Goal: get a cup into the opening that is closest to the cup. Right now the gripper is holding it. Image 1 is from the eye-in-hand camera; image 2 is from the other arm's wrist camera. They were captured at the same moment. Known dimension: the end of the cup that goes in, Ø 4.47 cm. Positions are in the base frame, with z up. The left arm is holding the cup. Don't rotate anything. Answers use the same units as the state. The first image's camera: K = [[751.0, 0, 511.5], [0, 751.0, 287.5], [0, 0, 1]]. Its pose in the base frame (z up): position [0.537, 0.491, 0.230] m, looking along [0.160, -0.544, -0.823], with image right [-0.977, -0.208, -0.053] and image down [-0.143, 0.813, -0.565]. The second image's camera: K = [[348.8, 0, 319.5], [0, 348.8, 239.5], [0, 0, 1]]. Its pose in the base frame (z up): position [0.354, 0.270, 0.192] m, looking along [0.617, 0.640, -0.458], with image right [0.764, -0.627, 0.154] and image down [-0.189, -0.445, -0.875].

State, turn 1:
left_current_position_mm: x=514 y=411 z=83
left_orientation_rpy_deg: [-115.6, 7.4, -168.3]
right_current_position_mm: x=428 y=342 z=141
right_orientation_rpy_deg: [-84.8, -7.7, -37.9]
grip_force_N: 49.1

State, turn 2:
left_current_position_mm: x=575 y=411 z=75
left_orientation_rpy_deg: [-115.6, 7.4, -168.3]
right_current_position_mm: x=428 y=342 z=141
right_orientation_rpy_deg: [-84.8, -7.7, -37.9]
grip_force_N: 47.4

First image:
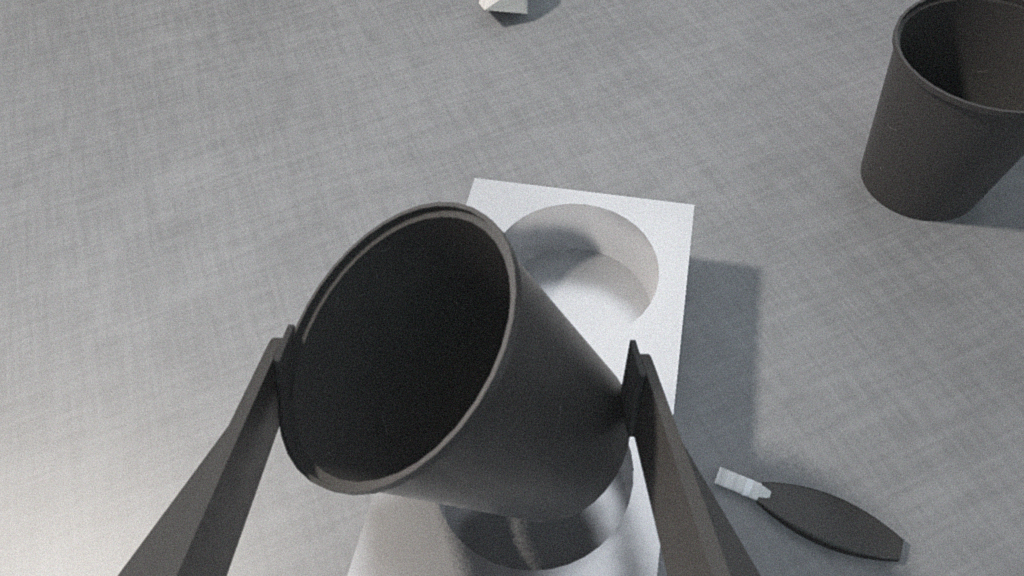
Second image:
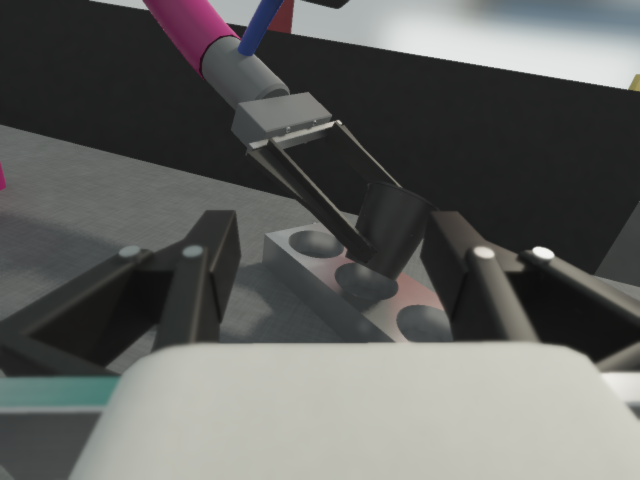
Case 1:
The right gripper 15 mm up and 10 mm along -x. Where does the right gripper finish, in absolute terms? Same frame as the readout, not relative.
x=418 y=342 z=156
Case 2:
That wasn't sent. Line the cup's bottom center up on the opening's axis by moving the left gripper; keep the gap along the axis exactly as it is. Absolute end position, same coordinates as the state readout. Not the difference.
x=580 y=415 z=75
